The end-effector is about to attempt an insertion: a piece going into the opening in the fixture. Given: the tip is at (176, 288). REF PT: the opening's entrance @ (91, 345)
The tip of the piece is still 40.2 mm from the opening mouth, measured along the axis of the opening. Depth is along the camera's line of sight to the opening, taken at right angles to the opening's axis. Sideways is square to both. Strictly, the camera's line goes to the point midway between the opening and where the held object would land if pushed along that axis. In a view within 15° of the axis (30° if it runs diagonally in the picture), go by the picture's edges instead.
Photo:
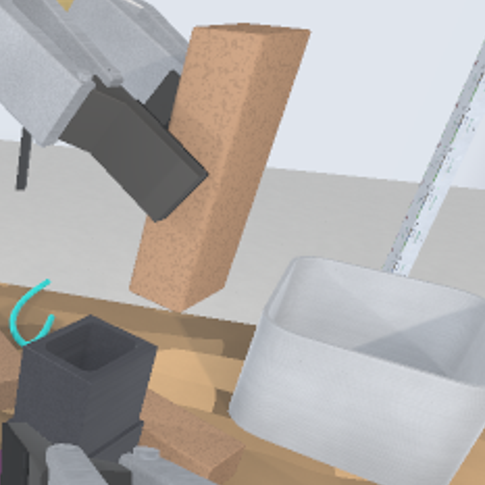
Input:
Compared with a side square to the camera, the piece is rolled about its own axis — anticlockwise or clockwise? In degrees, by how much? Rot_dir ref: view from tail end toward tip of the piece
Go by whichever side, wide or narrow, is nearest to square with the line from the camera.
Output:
clockwise, 24°

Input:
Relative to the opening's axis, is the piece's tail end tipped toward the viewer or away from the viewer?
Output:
toward

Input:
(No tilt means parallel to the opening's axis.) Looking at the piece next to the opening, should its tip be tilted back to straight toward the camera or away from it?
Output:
Its tip should be tilted back toward the camera.

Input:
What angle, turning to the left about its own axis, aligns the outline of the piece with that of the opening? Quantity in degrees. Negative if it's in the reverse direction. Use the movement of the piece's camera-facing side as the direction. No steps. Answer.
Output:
0

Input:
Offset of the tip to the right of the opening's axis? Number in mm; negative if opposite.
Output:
26.8

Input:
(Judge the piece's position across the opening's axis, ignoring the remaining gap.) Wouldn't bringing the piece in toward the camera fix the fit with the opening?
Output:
No

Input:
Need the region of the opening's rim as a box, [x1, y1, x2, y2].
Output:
[39, 320, 142, 374]

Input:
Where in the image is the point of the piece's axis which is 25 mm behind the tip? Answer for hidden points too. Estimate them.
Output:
(194, 226)

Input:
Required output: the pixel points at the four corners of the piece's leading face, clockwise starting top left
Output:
(127, 290), (174, 267), (224, 287), (178, 313)

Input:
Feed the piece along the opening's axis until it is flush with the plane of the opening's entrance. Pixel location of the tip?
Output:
(152, 377)
